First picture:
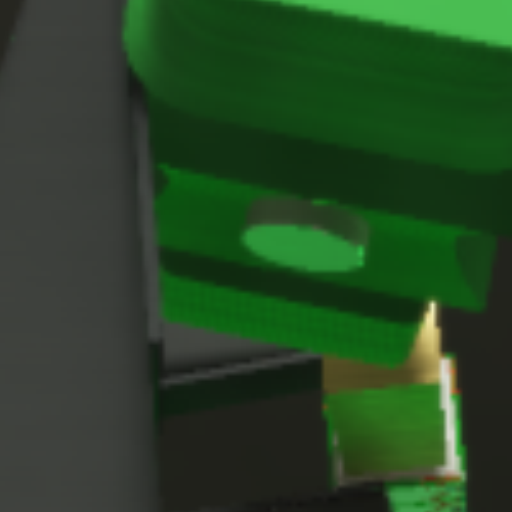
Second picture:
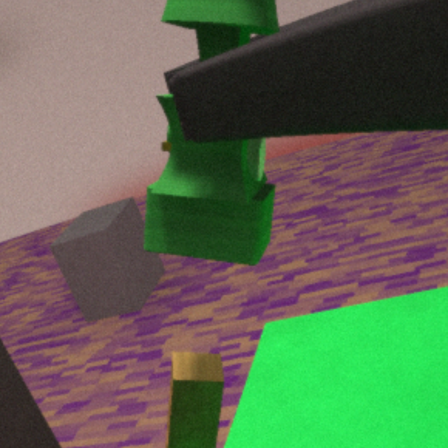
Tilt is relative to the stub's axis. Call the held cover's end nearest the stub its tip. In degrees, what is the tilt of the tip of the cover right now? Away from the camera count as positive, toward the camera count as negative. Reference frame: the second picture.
-9.5°

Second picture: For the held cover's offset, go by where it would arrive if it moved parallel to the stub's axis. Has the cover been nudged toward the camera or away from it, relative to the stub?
Toward it

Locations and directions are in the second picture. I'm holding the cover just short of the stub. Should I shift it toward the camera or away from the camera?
I should shift it away from the camera.
